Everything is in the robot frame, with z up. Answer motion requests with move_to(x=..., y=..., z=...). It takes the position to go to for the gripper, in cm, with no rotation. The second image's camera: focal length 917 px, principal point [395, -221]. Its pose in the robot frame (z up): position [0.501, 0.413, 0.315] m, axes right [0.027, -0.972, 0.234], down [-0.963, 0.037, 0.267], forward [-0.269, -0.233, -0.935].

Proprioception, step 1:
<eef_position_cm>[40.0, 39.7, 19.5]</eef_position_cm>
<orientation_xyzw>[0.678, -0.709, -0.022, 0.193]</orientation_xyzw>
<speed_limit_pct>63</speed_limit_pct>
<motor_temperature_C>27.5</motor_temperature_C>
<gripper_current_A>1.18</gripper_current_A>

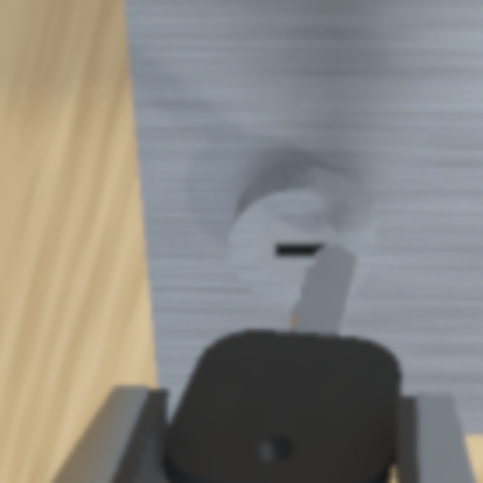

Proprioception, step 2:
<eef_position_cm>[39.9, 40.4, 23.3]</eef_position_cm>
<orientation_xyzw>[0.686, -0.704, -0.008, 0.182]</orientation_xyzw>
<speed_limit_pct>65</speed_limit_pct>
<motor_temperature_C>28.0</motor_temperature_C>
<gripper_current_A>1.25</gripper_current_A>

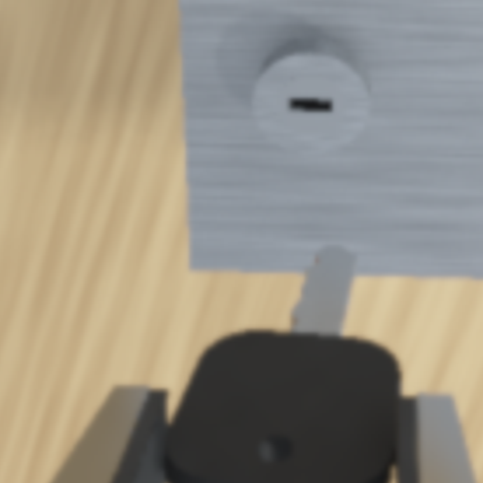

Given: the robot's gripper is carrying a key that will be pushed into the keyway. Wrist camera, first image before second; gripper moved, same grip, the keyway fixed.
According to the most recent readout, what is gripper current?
1.25 A
